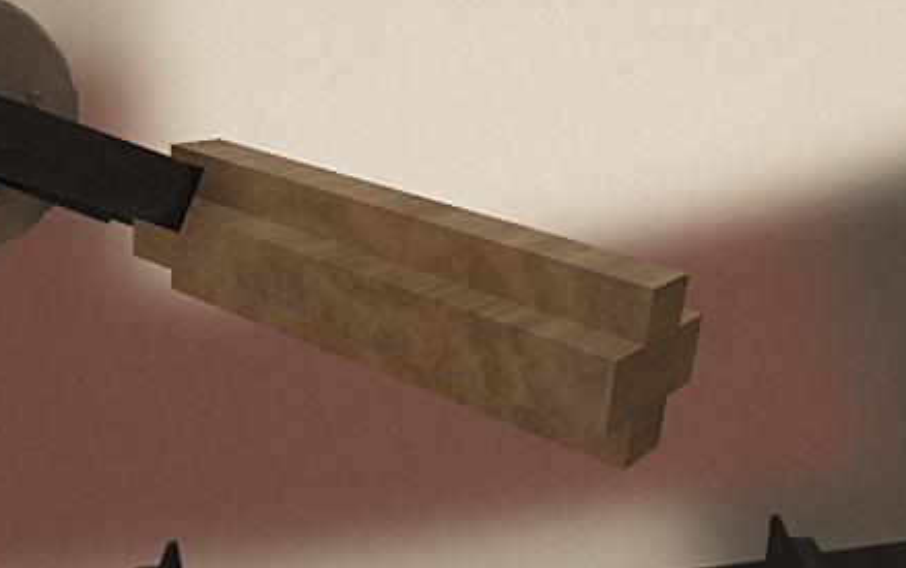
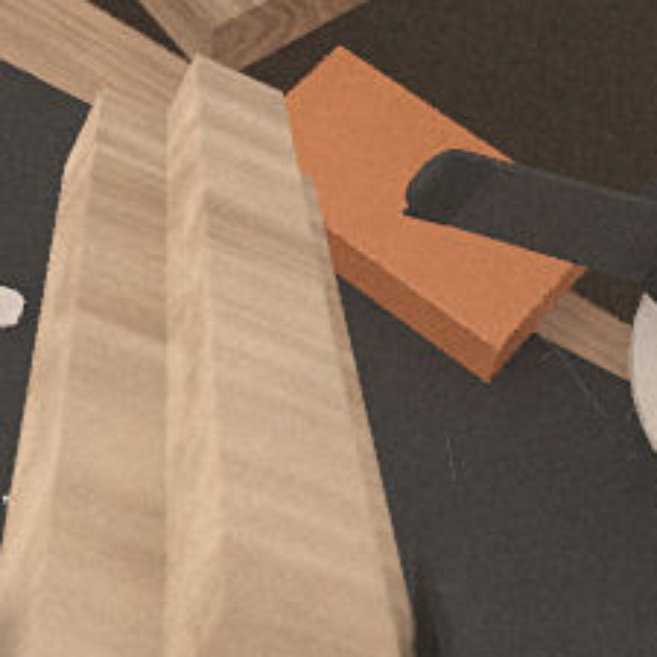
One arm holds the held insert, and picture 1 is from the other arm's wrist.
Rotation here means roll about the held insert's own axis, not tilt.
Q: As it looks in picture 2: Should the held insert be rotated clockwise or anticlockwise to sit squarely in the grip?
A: Anticlockwise
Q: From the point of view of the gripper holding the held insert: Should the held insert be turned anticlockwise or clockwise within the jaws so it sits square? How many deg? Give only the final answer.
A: Anticlockwise, 27°
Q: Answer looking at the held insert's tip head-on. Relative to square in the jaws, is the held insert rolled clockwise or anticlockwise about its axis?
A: Anticlockwise
